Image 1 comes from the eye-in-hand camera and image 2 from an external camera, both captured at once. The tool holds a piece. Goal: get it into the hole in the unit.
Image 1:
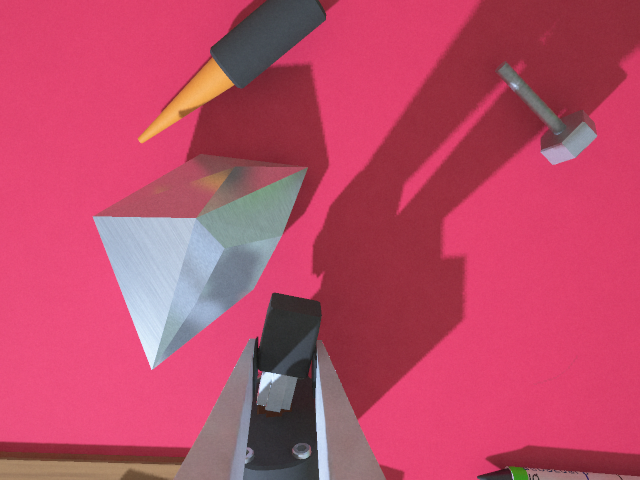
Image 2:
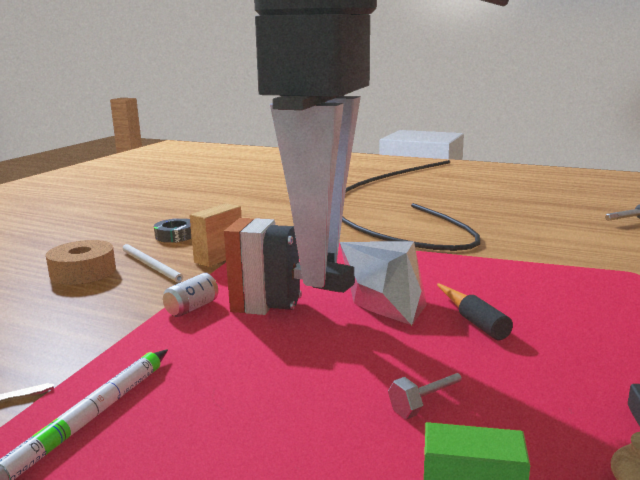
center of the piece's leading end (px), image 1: (273, 402)
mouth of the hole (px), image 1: (274, 407)
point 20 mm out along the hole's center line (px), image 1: (270, 356)
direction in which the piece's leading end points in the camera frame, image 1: [-0.23, 0.93, 0.28]
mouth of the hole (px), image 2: (294, 272)
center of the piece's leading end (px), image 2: (298, 270)
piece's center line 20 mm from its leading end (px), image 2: (324, 275)
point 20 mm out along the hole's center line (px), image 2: (323, 274)
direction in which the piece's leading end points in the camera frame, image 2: [-0.87, -0.12, 0.48]
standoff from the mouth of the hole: 3 mm
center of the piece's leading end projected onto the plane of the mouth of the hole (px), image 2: (294, 270)
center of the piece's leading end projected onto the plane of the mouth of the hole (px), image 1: (273, 408)

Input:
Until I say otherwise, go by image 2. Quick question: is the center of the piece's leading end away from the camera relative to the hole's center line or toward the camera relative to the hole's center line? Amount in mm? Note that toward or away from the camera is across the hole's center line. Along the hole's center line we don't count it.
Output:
0 mm

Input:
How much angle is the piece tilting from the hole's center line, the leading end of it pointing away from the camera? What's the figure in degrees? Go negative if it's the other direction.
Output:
+15.4

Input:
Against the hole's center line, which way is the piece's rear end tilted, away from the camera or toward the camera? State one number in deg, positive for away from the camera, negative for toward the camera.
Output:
-15.4

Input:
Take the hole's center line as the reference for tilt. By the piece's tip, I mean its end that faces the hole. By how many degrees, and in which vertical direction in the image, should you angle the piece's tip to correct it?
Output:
5.3° down
